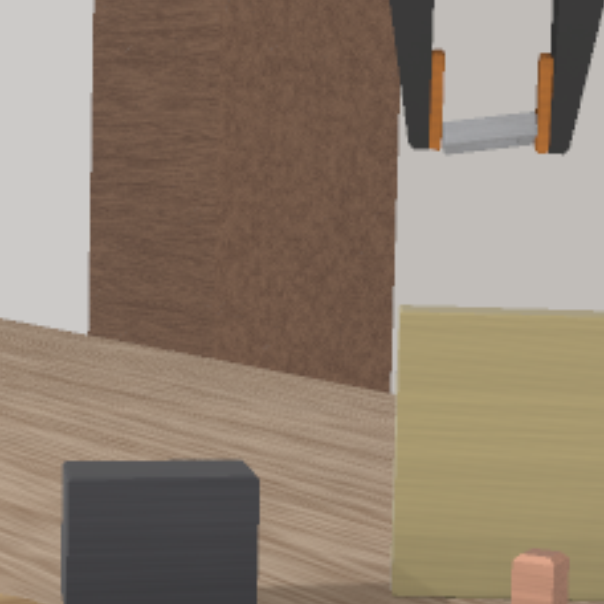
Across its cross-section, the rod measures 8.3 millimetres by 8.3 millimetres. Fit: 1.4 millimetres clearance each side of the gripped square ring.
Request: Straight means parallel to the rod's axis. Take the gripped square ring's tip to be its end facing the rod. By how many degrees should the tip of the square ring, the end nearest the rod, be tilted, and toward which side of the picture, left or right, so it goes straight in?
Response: 9° to the left

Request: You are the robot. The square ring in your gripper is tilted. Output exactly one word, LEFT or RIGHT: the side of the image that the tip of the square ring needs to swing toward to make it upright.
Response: LEFT

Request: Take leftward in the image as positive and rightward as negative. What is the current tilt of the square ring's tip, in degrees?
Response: -9°

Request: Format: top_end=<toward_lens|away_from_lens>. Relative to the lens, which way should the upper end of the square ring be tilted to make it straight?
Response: top_end=toward_lens

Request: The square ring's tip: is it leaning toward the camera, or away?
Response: toward

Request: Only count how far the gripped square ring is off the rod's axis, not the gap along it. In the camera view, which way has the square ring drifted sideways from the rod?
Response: To the left

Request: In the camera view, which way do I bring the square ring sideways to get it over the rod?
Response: To the right

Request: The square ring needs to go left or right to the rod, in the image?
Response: Right
